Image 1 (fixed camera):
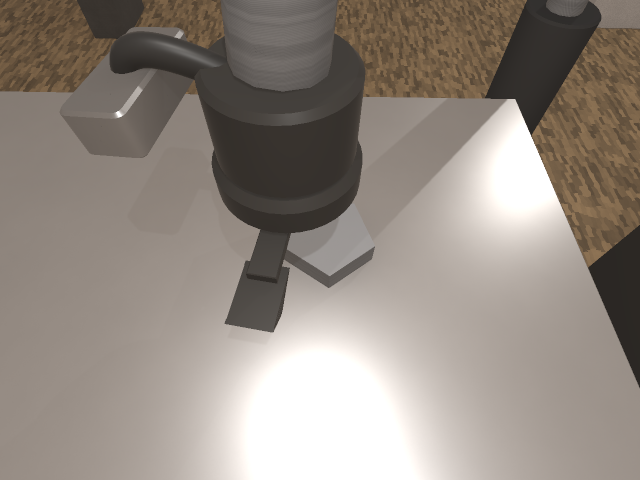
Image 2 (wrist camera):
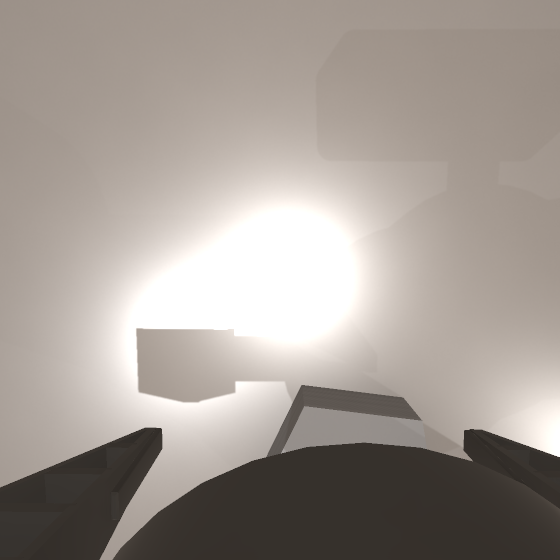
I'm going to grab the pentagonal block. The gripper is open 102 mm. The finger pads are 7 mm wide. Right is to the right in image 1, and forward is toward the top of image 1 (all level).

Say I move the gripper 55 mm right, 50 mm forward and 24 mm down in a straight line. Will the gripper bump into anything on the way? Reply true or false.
true
